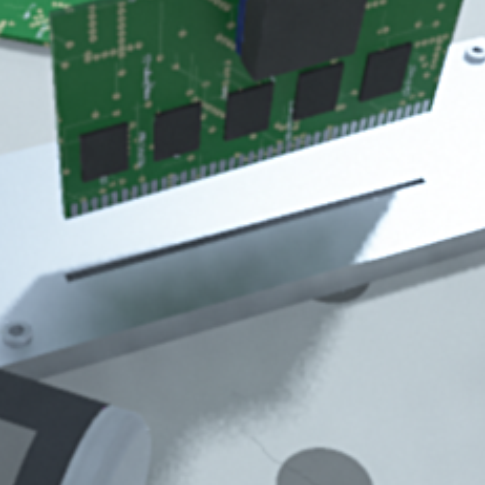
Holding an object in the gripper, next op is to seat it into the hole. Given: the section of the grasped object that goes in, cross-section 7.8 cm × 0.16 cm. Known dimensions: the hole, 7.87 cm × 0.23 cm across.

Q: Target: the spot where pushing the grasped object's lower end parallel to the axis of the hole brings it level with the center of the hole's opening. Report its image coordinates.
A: (247, 203)
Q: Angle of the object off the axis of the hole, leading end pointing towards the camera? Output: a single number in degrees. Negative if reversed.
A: -6
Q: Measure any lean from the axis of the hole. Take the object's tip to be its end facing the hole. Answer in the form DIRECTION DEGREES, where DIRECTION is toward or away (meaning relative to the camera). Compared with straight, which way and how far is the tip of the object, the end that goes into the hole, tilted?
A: away 6
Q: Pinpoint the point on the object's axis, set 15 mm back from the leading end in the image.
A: (259, 105)
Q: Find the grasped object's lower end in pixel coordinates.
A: (252, 162)
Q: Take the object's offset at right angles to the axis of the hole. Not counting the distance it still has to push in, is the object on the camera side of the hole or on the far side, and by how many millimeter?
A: On the far side, 6.6 mm.
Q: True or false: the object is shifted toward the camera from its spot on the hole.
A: False
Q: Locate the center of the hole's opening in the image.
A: (253, 226)
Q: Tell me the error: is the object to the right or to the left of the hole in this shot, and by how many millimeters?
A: To the left, 1.7 millimeters
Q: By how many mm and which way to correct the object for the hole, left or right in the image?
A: 1.7 mm right
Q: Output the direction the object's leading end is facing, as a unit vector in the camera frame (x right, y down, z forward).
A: [0.00, 0.55, 0.83]
